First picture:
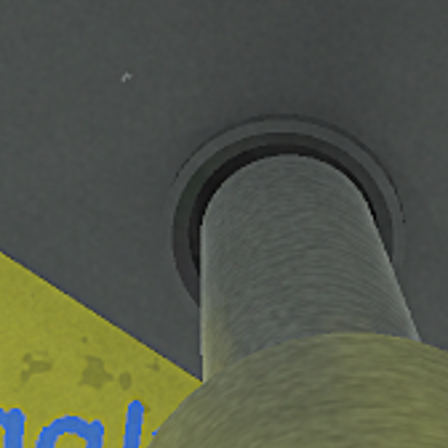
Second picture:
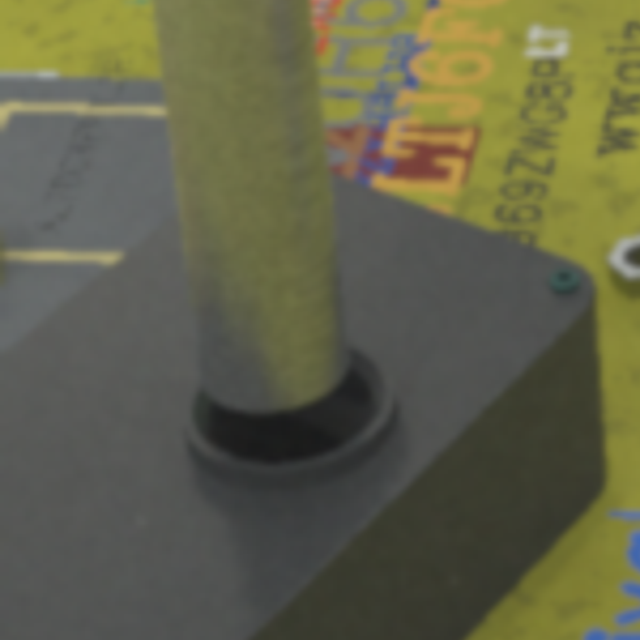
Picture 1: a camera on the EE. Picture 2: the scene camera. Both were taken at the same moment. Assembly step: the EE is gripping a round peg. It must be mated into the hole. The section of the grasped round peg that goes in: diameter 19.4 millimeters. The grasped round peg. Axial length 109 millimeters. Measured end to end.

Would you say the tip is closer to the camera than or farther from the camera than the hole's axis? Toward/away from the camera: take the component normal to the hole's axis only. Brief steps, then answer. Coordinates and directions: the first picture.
The first picture: tip at (287, 240), hole at (282, 240)
The second picture: tip at (275, 368), hole at (289, 400)
Let g be the gap along the axis, d the offset away from the first picture's camera, and s the offset to the right in the first picture
s ≈ 0.6 mm
In the first picture it looks -0.2 mm out along the axis: 0.27 g + 0.96 d - 0.01 s = -0.2
In the second picture it looks 4.6 mm out along the axis: 0.76 g - 0.2 d + 0.62 s = 4.6
Solving: g = 5.1 mm, d = -1.6 mm
Answer: closer
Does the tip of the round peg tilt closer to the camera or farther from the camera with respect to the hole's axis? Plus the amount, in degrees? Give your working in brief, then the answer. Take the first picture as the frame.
Tip at (287, 240)
50 mm back along its center line: (317, 393)
If it were straight, that would be at (262, 395)
The difference has a component of 10.7 px closer to the camera
At about 11.07 px/mm, that's 10.7 / 11.07 = 1.0 mm
Its tail end leans asin(1.0 / 50) = 1° that way, so its tip points farther from the camera
Answer: farther, 1°
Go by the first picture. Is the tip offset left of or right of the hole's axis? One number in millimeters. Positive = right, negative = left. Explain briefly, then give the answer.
Tip at (287, 240), hole at (282, 240)
Gap along the axis ≈ 5.2 mm
Pushed straight in, it lands at (289, 228)
Its miss has a component of 5.0 px right
Scale that way ≈ 8.78 px/mm
Offset = 5.0 / 8.78 = 0.6 mm
Answer: 0.6
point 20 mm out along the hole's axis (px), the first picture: (273, 291)
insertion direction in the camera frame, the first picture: [0.00, -0.32, 0.95]
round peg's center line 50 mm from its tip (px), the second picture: (238, 51)
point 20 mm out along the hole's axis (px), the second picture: (275, 287)
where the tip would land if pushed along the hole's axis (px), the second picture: (278, 397)
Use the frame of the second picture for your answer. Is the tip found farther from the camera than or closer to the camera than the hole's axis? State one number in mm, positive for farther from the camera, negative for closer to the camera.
1.0
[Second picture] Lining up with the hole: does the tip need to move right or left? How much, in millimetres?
right, 1.3 mm
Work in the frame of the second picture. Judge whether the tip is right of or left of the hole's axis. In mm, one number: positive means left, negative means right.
1.3
